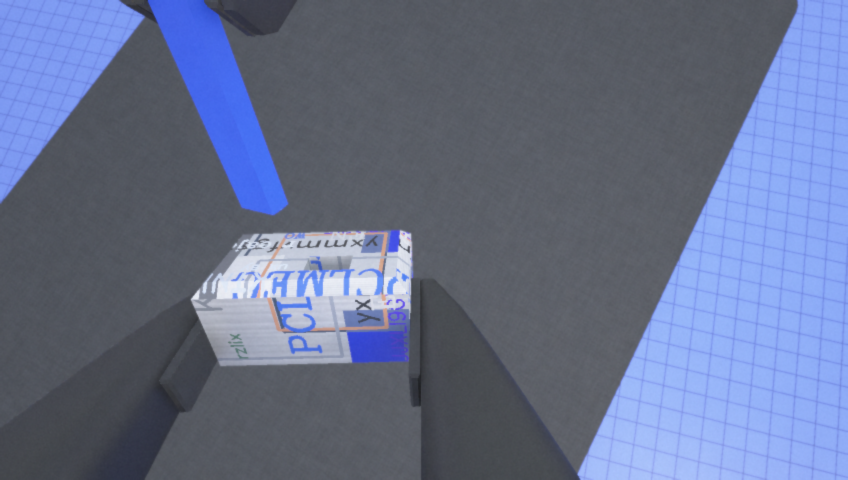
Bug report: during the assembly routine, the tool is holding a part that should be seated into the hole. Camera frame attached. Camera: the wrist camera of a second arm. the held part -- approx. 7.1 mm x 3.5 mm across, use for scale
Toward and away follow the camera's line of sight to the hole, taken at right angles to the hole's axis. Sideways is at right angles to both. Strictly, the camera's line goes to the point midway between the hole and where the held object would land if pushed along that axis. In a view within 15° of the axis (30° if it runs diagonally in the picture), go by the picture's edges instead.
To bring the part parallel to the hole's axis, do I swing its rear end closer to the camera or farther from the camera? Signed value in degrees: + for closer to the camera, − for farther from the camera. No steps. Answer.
-3.8

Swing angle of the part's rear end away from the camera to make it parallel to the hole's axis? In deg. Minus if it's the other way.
3.8

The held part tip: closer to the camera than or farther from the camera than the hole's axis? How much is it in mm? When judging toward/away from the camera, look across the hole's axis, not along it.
3.9 mm farther

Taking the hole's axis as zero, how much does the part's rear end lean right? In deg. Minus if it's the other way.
-6.0

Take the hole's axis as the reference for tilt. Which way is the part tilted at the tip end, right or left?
Right

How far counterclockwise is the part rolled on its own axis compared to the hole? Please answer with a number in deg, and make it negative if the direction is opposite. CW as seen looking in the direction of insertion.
-27.5

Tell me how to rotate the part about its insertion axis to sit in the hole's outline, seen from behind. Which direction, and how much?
Counterclockwise, 27.5 degrees

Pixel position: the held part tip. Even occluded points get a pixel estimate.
[265, 207]

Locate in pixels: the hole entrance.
[328, 262]

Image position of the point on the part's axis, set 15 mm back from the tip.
[229, 119]

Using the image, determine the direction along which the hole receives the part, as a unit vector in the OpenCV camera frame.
[0.03, 0.86, 0.52]

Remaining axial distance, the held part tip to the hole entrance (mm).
11.0 mm

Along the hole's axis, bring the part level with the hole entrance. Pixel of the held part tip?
[280, 262]
